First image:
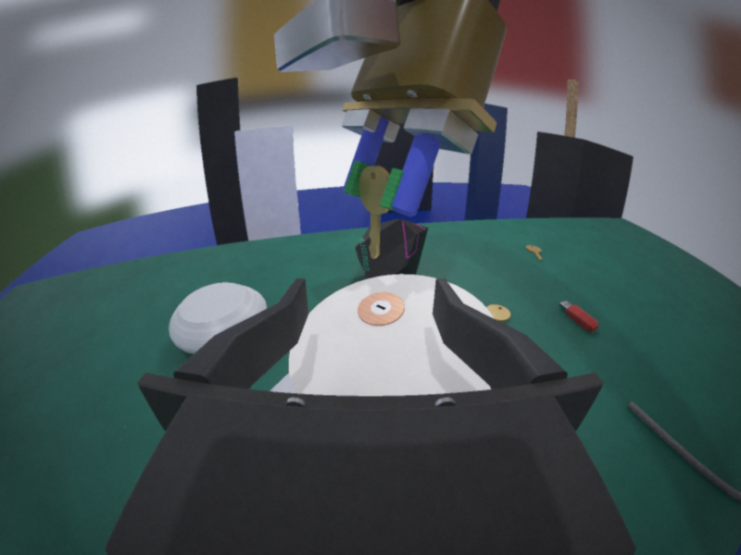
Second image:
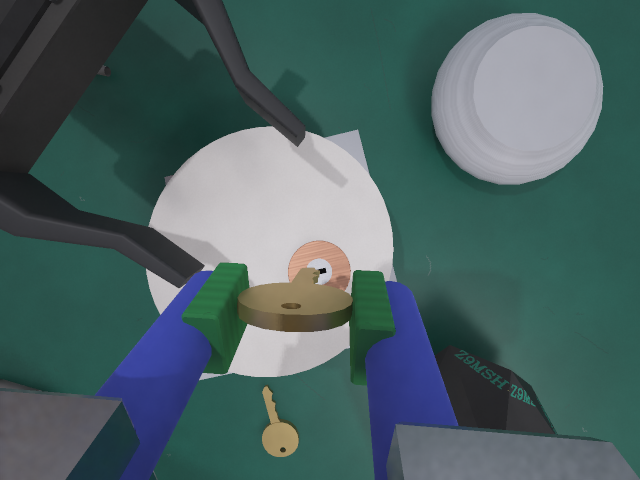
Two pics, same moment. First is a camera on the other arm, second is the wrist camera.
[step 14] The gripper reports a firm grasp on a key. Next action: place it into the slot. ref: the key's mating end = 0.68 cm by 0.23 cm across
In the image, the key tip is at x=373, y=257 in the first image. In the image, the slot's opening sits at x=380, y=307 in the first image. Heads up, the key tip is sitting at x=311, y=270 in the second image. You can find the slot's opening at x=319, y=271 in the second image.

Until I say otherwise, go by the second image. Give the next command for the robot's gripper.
Tilt the key's back end 12° toward the top of the picture, pivoting on its leading end. Twist it 16° anticlockwise, as seen from its back end. Then guide it straight in.
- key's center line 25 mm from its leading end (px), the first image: x=374, y=215
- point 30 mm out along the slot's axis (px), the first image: x=375, y=270
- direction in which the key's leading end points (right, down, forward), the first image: [-0.02, 0.86, 0.50]
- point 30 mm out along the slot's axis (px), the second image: x=313, y=270
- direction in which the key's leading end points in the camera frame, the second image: [0.06, -0.08, 0.99]
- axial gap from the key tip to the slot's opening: 39 mm
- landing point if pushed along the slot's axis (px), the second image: x=319, y=271
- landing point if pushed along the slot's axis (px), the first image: x=380, y=307
